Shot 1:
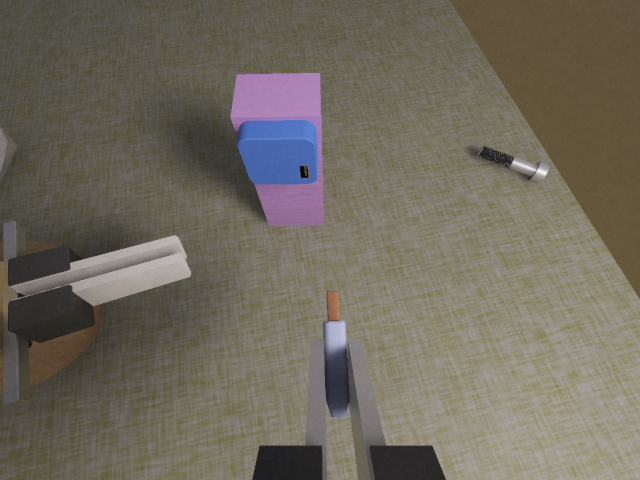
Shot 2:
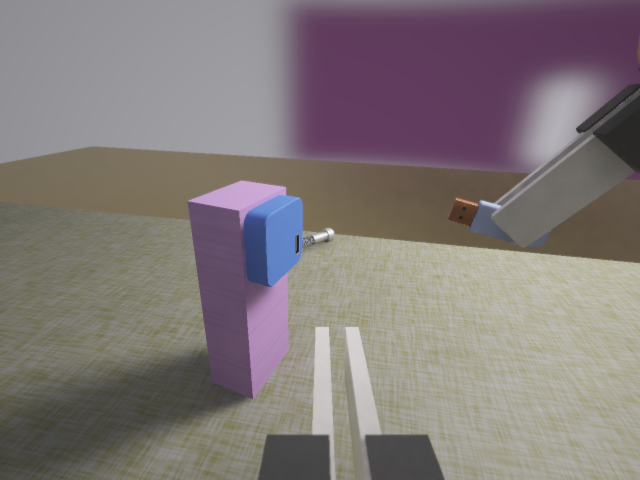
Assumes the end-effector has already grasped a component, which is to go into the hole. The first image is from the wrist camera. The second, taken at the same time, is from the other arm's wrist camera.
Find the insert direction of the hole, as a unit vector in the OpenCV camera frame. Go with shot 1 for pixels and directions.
[0.00, -0.91, 0.41]
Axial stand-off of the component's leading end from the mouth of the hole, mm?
85.9 mm
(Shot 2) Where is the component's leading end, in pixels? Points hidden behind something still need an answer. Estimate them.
(451, 208)
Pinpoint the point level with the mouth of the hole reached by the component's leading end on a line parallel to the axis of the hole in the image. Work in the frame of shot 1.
(329, 135)
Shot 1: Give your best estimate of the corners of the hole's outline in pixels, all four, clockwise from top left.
(299, 166), (307, 166), (308, 178), (300, 178)
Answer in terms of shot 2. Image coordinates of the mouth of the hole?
(297, 244)
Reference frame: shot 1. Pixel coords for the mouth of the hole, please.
(304, 172)
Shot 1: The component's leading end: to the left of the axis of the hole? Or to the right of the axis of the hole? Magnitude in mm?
14.6 mm right
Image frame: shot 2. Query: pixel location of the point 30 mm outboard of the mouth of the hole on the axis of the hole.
(341, 253)
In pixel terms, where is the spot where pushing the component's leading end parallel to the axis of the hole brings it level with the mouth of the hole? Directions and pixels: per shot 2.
(308, 188)
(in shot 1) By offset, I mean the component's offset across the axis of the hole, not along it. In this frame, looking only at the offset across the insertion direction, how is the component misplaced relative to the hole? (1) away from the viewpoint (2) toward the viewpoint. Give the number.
2
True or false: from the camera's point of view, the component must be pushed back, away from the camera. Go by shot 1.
True
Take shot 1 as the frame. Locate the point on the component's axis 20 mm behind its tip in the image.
(334, 341)
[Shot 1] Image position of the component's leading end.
(332, 292)
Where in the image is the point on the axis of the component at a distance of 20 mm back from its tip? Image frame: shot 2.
(490, 219)
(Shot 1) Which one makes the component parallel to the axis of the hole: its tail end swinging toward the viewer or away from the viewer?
toward
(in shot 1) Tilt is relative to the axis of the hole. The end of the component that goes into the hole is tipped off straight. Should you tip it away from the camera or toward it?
away
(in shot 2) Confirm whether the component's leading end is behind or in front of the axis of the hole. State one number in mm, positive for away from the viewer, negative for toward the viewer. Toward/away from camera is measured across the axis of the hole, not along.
2.0
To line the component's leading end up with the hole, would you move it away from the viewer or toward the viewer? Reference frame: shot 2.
toward
